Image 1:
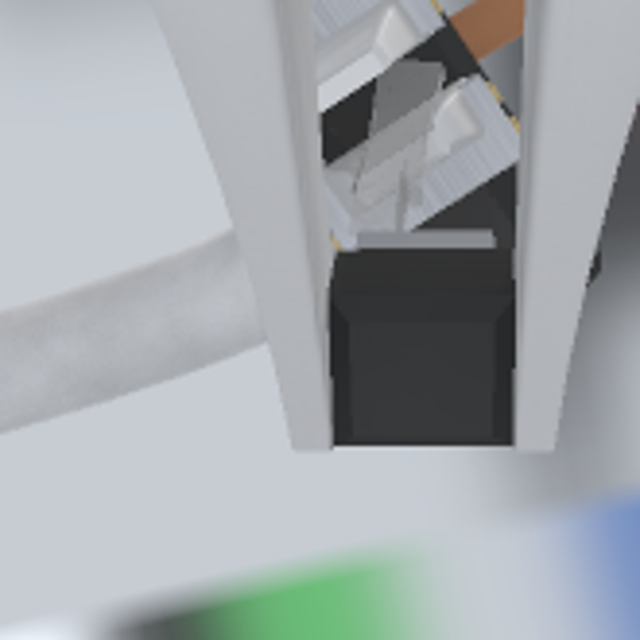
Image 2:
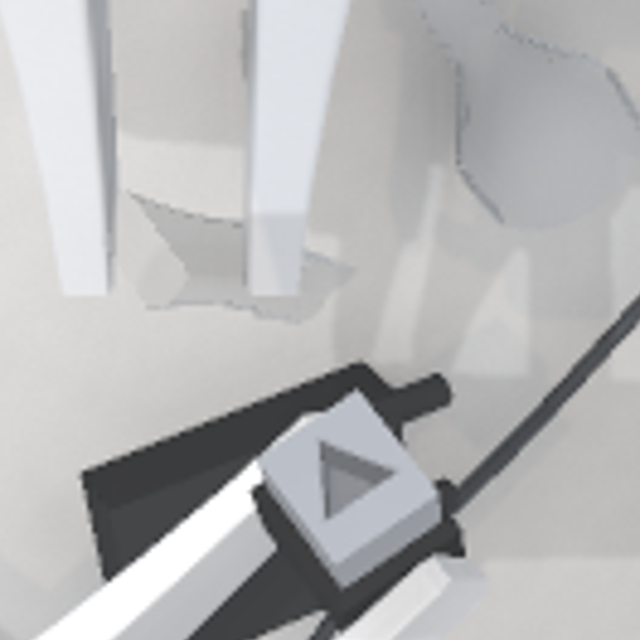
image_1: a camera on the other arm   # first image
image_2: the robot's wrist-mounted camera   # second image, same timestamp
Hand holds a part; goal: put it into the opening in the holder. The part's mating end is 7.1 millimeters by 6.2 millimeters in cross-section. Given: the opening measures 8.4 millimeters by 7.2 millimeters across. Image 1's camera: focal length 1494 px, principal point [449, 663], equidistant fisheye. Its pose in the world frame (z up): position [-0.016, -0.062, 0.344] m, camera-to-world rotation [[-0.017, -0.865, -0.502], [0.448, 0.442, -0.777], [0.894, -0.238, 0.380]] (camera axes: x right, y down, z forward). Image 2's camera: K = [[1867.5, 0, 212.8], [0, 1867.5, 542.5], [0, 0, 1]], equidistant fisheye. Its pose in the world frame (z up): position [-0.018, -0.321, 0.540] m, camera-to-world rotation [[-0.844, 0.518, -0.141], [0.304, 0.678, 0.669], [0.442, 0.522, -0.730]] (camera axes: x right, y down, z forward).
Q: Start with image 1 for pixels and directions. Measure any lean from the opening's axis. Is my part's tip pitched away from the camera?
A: Yes.
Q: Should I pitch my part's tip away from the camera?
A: No.
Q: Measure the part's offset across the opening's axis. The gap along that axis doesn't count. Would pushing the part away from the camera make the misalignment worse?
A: Yes
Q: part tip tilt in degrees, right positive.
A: -3
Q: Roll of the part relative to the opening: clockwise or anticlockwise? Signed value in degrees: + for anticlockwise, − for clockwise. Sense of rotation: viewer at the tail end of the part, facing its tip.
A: -2
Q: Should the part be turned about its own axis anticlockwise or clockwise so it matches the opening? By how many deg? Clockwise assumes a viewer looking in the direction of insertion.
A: 2 degrees anticlockwise
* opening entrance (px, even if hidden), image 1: [425, 285]
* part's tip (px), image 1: [380, 235]
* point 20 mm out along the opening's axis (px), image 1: [428, 224]
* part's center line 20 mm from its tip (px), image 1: [400, 126]
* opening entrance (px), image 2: [346, 475]
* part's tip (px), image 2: [317, 278]
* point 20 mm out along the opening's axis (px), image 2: [327, 395]
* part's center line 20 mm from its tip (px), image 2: [210, 260]
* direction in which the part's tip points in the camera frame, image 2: [0.46, -0.06, 0.89]
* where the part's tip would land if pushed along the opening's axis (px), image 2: [346, 406]
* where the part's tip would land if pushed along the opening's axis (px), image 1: [368, 322]
